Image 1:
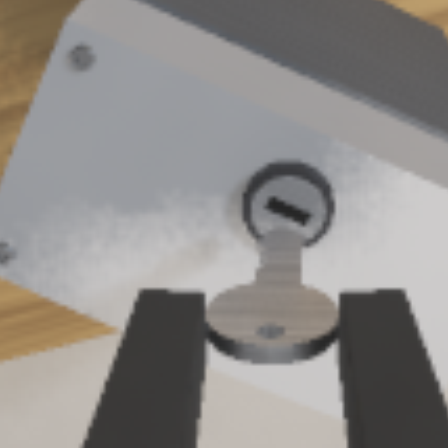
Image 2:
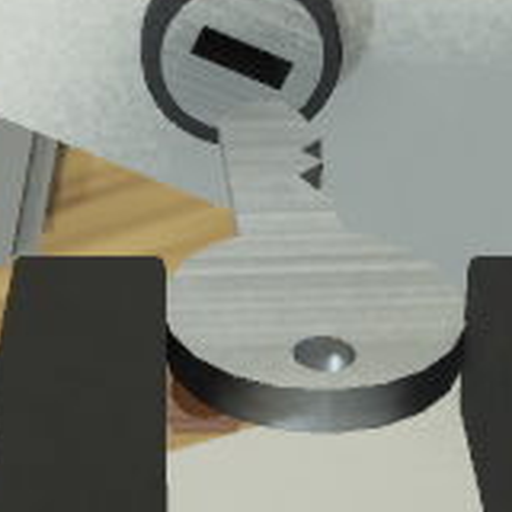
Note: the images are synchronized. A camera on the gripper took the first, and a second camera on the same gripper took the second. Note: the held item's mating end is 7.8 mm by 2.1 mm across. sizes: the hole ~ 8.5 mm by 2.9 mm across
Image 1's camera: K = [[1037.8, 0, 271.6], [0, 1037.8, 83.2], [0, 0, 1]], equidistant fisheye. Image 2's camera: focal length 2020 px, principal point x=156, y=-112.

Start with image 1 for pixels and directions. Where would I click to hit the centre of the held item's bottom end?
x=281, y=233
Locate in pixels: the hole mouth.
x=288, y=211
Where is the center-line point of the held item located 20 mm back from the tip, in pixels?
x=275, y=285
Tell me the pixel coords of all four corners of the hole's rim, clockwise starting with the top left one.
x=270, y=195, x=312, y=213, x=305, y=226, x=263, y=208
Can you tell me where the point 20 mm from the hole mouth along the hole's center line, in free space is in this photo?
x=287, y=259
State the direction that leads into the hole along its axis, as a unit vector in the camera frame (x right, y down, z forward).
[0.02, -0.29, 0.96]
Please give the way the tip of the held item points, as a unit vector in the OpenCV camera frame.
[0.05, -0.28, 0.96]
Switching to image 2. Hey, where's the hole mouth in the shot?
x=242, y=57
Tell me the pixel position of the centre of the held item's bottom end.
x=264, y=111
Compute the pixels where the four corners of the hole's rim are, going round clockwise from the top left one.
x=204, y=24, x=294, y=63, x=279, y=90, x=189, y=52
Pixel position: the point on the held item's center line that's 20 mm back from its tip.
x=292, y=236
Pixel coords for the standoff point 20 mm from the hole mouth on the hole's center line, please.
x=258, y=166
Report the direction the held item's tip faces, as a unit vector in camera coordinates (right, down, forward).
[-0.05, -0.34, 0.94]
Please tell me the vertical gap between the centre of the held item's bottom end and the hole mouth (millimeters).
10.1
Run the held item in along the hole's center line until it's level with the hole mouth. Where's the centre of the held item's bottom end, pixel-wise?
x=255, y=59
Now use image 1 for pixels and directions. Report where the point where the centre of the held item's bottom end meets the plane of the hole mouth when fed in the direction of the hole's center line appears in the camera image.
x=281, y=210
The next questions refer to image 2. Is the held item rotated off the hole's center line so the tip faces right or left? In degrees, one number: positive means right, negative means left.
-1.5
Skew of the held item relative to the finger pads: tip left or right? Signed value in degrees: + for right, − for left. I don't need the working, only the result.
-2.8
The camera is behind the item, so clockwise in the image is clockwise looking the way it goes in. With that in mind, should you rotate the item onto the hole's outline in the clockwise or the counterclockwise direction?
Rotate it in the clockwise direction.
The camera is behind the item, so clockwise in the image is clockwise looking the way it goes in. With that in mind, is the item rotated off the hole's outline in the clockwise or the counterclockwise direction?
It's rotated off in the counterclockwise direction.
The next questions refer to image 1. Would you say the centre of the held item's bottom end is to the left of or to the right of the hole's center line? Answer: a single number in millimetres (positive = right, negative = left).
-1.2
